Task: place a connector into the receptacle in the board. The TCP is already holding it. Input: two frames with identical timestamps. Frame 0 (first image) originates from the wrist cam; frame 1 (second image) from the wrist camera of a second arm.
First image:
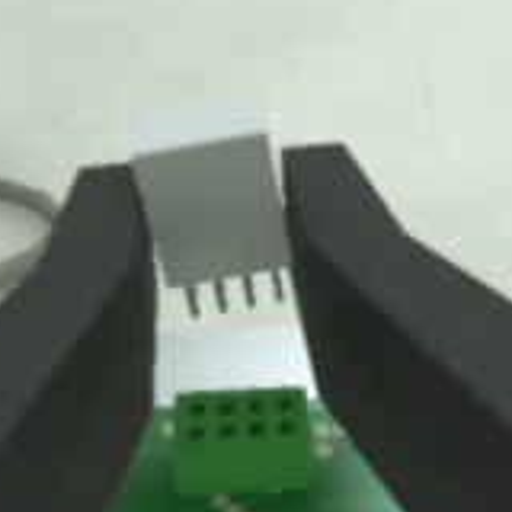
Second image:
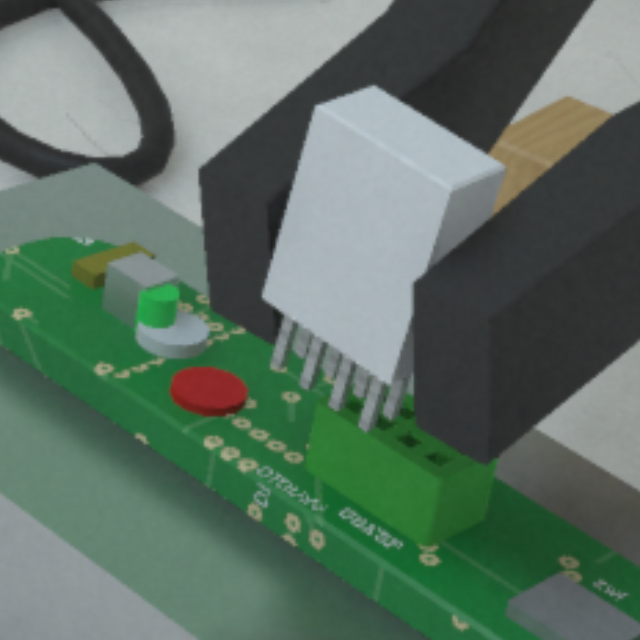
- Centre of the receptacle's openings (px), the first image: (240,417)
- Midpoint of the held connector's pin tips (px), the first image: (236,297)
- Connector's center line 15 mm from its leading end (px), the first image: (215,203)
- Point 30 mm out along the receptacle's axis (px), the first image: (222,220)
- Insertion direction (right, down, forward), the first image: [0.06, 0.85, 0.53]
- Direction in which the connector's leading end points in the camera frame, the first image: [0.16, 0.83, 0.54]
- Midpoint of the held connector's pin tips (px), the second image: (333,390)
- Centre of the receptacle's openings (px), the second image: (408,425)
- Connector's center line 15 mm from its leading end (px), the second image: (376,250)
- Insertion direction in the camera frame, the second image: [-0.16, 0.90, 0.41]
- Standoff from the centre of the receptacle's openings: 7.8 mm
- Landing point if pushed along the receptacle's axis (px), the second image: (319,463)
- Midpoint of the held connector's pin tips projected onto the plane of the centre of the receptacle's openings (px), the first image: (240,342)
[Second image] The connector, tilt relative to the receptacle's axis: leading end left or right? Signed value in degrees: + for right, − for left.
-5
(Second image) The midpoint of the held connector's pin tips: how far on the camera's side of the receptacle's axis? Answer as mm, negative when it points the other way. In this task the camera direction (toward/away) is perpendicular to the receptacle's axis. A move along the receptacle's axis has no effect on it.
9.7
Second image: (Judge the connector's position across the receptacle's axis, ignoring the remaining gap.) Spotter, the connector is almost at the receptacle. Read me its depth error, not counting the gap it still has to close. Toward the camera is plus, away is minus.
+9.7 mm
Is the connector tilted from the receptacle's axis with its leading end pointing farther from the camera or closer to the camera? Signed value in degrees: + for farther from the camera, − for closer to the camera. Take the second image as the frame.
3
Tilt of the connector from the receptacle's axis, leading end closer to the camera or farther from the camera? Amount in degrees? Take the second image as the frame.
3 deg farther
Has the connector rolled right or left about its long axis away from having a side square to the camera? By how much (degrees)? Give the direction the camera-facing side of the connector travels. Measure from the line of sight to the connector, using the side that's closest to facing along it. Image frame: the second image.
30 deg left
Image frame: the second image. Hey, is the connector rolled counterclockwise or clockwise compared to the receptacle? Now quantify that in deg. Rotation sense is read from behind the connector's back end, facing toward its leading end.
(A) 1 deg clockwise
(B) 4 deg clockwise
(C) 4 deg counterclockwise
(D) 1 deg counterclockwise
C
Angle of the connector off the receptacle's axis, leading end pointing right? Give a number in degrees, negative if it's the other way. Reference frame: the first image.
6
